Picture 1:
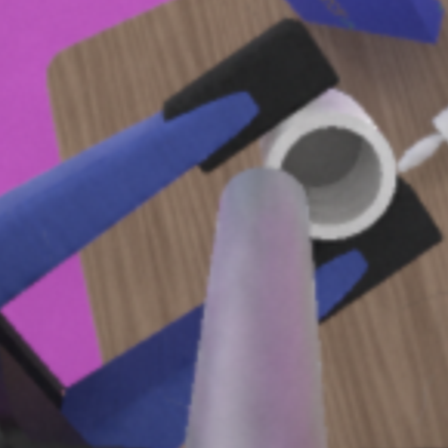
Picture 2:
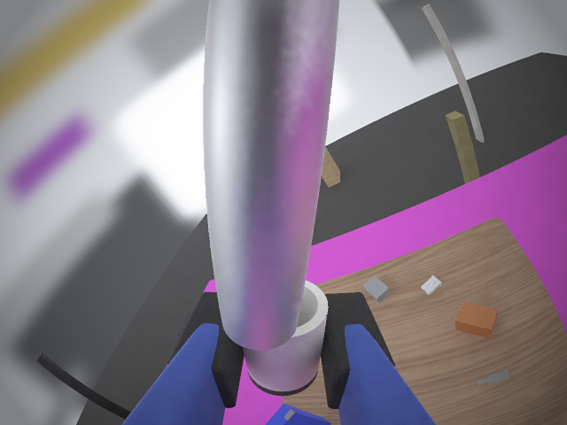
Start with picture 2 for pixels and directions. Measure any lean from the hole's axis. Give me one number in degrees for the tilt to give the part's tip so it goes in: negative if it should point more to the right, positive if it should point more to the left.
-4°
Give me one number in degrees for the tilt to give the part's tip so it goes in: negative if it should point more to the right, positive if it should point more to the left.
-4°
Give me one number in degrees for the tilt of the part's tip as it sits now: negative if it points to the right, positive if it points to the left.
+4°
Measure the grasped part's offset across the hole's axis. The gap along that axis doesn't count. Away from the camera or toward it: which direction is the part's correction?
Away from the camera.
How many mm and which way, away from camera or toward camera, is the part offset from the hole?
9.2 mm toward the camera.
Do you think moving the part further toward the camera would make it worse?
Yes
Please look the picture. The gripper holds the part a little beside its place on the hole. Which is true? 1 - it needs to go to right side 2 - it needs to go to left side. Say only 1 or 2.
1
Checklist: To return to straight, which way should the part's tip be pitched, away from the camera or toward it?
The tip should be pitched 7° toward the camera.
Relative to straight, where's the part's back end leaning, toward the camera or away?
It's leaning toward the camera.
